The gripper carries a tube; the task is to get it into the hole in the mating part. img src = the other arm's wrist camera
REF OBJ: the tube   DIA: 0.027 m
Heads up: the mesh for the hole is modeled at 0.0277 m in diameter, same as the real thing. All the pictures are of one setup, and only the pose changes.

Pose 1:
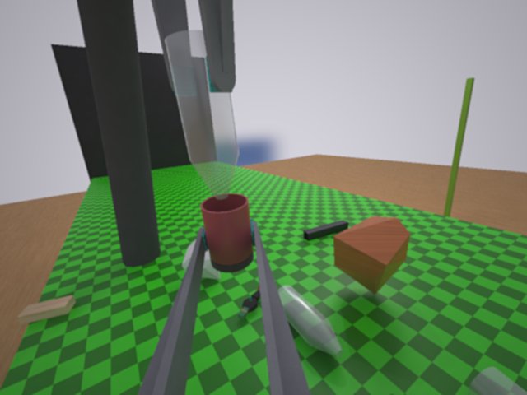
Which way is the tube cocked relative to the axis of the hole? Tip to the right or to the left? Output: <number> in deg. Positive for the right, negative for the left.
2
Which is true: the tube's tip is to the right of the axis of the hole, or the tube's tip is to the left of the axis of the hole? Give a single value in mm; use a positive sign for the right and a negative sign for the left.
-1.2
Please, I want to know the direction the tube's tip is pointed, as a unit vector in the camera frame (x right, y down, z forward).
[0.11, 0.94, 0.32]

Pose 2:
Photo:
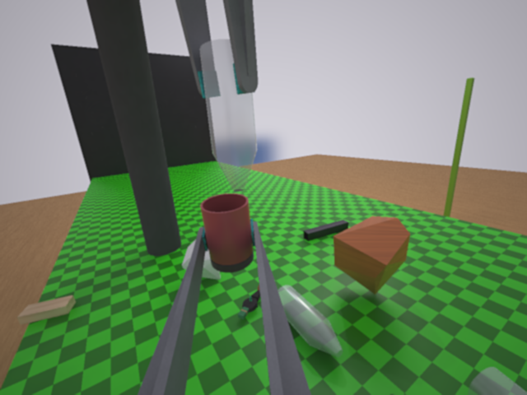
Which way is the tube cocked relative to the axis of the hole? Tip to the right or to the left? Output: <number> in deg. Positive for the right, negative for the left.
-1
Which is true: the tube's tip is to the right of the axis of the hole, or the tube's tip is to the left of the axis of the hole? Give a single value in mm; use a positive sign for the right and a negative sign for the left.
9.9
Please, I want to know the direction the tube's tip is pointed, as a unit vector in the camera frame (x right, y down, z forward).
[0.08, 0.97, 0.23]

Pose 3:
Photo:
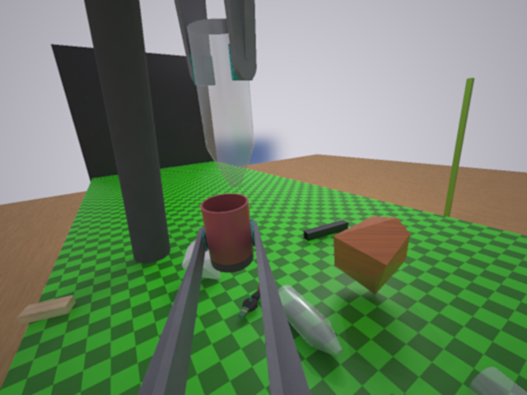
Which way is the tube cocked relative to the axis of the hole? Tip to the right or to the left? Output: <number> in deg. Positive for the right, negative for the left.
0
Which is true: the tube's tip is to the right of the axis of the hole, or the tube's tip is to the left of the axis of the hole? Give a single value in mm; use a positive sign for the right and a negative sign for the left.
8.0
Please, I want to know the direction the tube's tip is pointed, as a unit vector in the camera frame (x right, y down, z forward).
[0.06, 0.92, 0.39]

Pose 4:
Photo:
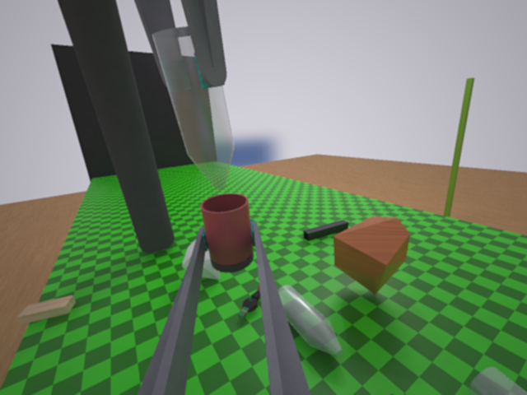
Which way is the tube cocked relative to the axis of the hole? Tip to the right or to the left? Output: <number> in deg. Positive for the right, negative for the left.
5
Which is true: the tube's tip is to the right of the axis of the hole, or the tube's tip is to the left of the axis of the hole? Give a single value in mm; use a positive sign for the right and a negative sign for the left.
-1.2
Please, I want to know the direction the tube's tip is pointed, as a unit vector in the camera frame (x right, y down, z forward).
[0.13, 0.87, 0.48]

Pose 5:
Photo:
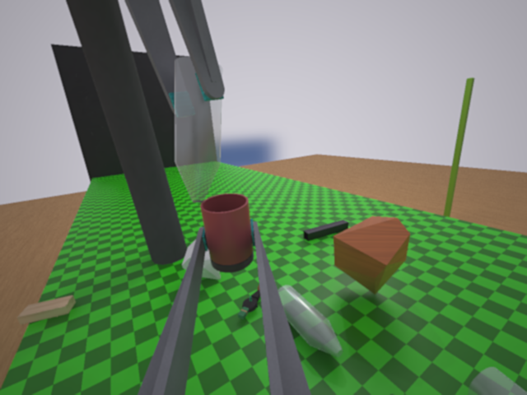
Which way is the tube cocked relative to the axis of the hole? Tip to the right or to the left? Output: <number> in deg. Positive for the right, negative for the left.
-10
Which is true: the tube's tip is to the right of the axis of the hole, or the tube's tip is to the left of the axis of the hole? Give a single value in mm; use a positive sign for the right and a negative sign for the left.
-16.3
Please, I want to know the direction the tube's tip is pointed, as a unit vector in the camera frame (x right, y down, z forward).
[-0.06, 0.98, 0.17]

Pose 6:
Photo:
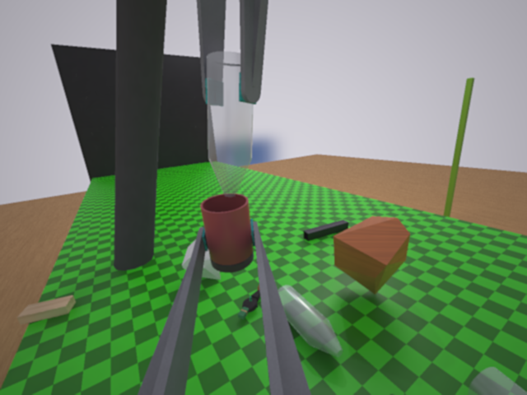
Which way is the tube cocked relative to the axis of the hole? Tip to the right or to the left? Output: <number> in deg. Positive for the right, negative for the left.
-8
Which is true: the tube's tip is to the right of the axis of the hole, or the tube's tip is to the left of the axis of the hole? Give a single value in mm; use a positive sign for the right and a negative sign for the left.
3.9
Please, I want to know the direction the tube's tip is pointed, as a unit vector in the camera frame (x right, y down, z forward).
[-0.05, 0.97, 0.25]

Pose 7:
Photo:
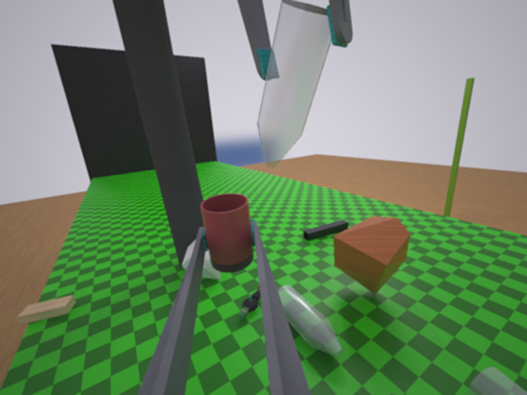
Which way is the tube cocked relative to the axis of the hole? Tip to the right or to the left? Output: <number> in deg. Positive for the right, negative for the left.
-15
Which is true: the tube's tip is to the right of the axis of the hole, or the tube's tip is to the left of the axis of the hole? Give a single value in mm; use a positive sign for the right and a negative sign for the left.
31.1
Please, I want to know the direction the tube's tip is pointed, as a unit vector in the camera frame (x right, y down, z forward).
[-0.21, 0.80, 0.56]

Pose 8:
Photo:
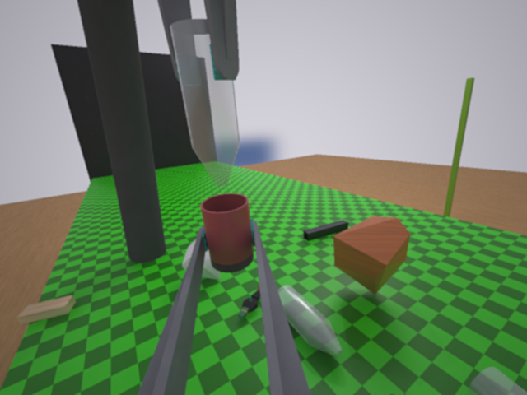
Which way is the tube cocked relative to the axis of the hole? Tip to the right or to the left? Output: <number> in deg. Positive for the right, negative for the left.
0
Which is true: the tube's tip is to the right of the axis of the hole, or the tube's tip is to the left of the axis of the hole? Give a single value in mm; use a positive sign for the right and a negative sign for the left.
0.0
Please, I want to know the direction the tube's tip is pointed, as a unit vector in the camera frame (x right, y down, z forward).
[0.06, 0.92, 0.39]
